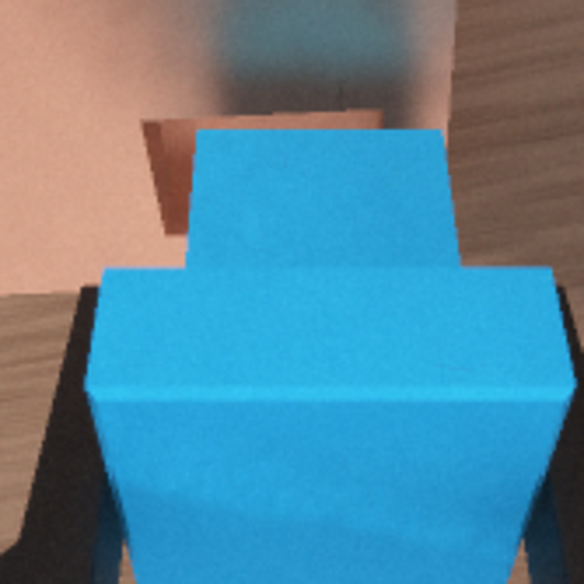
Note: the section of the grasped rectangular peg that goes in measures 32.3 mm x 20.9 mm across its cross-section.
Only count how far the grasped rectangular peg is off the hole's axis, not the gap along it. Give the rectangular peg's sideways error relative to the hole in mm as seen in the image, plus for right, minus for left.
+7 mm
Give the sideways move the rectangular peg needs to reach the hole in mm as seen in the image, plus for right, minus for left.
-7 mm
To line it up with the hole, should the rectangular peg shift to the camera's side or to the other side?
the other side
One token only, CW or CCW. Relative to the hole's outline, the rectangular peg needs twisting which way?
CCW
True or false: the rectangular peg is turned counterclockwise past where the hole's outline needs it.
False
